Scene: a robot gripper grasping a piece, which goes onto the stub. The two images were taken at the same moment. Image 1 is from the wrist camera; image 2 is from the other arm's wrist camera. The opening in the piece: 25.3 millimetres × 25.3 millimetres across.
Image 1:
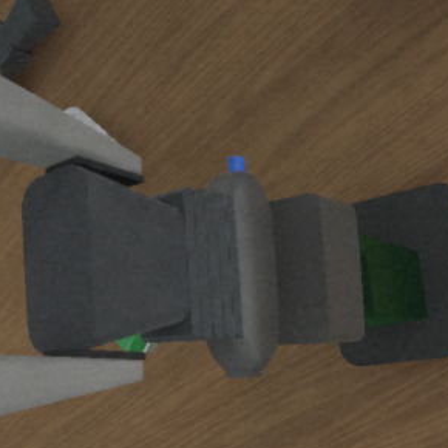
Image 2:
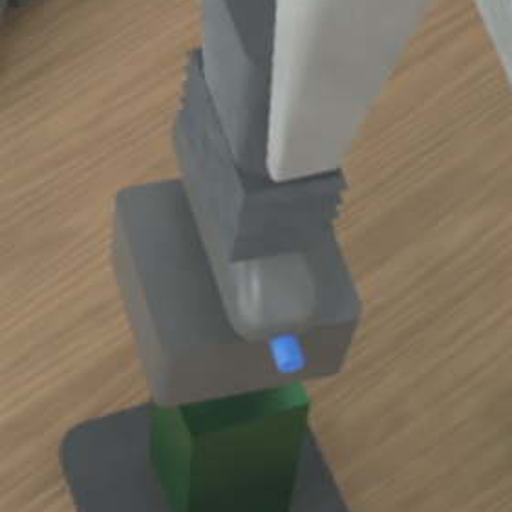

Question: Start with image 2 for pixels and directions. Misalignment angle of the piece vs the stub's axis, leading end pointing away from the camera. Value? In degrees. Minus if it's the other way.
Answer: -1
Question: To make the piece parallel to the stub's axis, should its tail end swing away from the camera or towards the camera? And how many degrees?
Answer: Towards, 1 deg
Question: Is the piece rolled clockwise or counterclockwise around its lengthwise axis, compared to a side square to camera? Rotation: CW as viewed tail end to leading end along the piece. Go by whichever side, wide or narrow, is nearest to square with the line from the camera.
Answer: Counterclockwise
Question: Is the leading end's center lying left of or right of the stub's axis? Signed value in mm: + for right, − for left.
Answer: -1.9
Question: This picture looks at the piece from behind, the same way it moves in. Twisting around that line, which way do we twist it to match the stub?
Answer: Counterclockwise.
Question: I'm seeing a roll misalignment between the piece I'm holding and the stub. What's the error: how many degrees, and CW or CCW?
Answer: 5° CW
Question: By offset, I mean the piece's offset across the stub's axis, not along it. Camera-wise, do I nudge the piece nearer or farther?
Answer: farther
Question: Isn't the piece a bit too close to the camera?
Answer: Yes
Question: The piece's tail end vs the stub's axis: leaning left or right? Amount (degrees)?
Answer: Right, 4 deg
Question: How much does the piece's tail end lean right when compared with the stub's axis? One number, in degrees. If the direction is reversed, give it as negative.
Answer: 4
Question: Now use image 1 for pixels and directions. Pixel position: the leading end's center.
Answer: [303, 277]
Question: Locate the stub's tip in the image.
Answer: [332, 283]
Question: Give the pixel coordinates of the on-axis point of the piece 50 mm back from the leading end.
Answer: [168, 266]
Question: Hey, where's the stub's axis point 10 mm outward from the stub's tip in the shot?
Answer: [316, 281]
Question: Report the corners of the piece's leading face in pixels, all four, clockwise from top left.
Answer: [247, 222], [355, 202], [365, 341], [255, 345]
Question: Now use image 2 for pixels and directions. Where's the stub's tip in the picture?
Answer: [228, 368]
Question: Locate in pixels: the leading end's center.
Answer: [223, 311]
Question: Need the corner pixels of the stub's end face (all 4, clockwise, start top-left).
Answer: [149, 337], [264, 302], [310, 401], [191, 438]
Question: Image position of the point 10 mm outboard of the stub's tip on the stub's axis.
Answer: [231, 340]
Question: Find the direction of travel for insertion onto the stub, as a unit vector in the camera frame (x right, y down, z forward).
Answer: [0.08, 0.46, 0.89]
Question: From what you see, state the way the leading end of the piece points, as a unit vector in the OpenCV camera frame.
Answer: [0.01, 0.47, 0.88]
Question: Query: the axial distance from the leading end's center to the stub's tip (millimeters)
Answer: 21.4 mm
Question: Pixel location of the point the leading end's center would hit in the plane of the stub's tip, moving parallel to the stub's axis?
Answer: [218, 373]
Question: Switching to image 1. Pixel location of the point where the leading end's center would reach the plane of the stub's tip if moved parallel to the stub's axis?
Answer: [339, 281]
